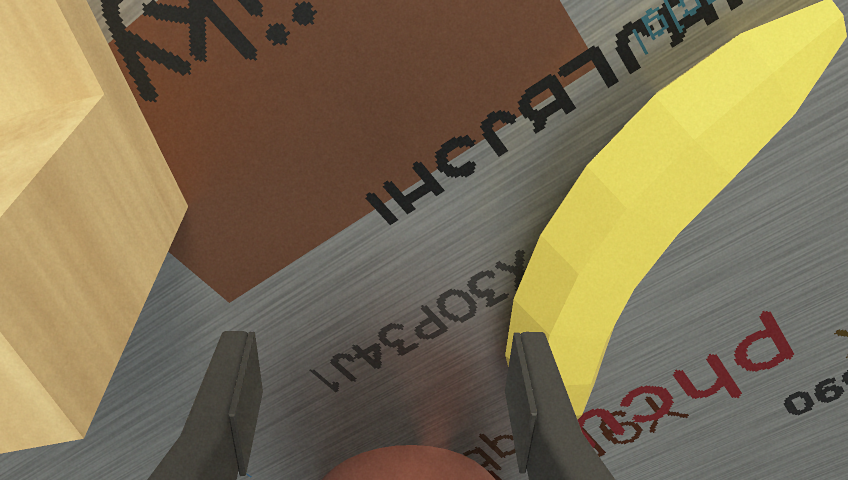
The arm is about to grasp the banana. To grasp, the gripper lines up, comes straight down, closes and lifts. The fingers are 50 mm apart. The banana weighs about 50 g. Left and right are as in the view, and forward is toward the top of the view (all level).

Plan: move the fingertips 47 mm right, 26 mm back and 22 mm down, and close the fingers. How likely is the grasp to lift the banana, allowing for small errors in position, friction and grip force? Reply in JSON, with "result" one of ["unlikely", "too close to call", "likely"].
{"result": "too close to call"}

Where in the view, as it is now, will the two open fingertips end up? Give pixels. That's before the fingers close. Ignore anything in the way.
(477, 365) and (674, 365)

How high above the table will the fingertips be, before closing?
22 mm
